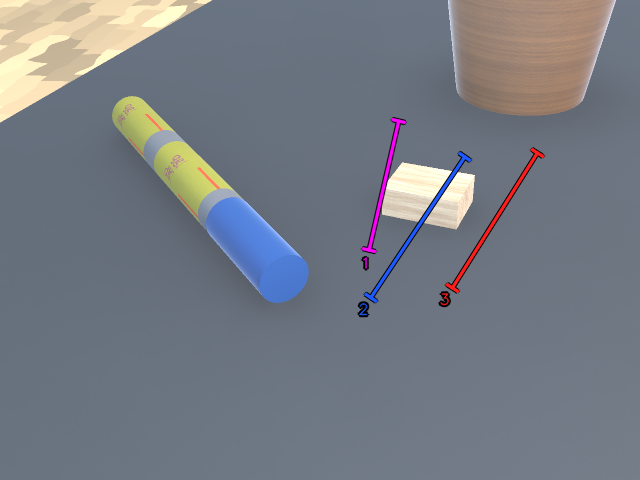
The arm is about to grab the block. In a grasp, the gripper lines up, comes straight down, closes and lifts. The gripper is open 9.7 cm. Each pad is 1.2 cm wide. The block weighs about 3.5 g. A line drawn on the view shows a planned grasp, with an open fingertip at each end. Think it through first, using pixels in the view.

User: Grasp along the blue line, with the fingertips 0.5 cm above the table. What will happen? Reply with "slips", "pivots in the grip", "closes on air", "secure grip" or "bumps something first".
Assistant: Open fingertips: (370, 297) and (464, 156)
Way in: clear.
The fingers overlap it by 0.5 cm from their tips.
Width at the pads: 2.0 cm
Once gripped, the pads press on it head-on.
Weight: about 3.5 g
Center of mass: (428, 194), 0.4 cm horizontally from the middle of where it's gripped
The pads can hold that.
Answer: secure grip
